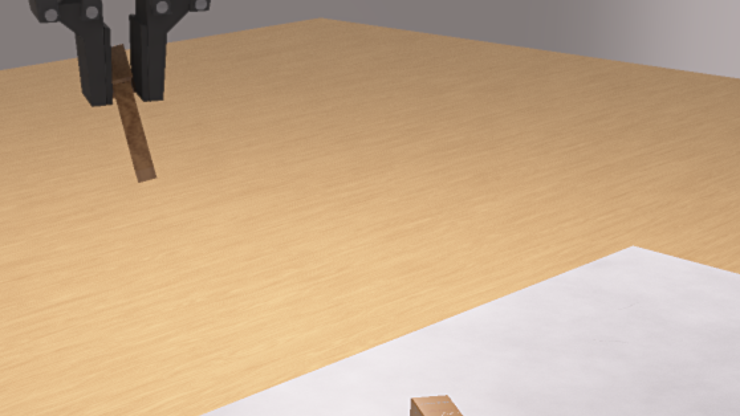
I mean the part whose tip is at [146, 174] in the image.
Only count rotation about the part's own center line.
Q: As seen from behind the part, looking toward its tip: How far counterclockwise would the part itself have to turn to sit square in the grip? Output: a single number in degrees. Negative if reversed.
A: 16

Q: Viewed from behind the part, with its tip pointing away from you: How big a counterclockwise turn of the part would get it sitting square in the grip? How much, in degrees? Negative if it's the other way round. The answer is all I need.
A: 16

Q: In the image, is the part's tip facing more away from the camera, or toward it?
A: toward
